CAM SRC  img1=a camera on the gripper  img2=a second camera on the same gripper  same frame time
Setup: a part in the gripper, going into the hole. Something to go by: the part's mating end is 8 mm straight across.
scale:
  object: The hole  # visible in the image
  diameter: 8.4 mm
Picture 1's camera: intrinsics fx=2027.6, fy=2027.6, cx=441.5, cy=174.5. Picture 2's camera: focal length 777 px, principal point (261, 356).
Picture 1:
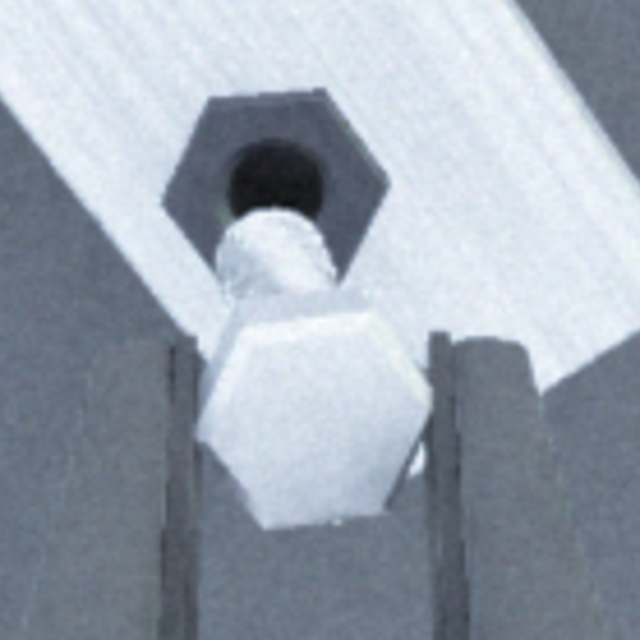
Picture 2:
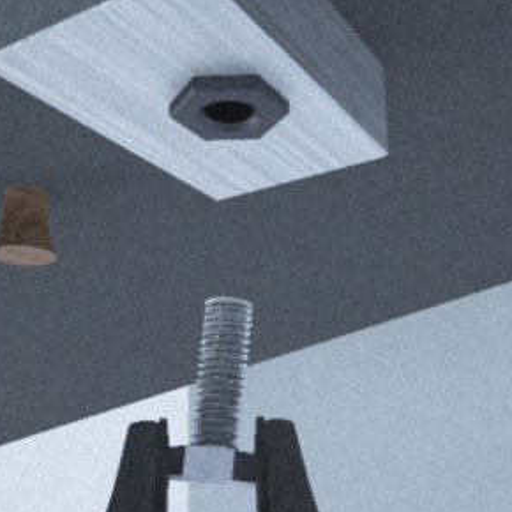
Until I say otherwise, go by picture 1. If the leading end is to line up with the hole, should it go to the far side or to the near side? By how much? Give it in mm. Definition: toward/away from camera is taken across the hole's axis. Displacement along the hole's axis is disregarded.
Far side, 5 mm
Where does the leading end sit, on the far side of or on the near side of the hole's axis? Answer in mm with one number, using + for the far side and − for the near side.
-5
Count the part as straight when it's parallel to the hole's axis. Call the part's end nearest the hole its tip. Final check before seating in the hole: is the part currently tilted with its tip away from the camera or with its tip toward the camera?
It is tilted with its tip 1.8° away from the camera.
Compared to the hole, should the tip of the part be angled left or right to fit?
Right.
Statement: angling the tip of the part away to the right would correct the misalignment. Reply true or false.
true
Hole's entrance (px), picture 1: (275, 197)
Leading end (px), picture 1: (270, 262)
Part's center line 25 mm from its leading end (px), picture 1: (311, 400)
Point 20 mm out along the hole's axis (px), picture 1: (271, 281)
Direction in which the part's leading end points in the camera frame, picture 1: [-0.17, -0.28, 0.94]
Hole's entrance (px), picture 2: (229, 116)
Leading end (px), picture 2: (229, 302)
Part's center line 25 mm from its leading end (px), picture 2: (212, 458)
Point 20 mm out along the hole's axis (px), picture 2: (230, 234)
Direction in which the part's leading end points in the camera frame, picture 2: [0.10, -0.98, 0.17]
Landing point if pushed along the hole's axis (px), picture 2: (227, 131)
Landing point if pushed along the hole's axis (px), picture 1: (276, 139)
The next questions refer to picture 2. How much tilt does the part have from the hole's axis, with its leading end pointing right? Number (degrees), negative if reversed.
6.5
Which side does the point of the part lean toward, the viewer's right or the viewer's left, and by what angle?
The viewer's right, 6.5°
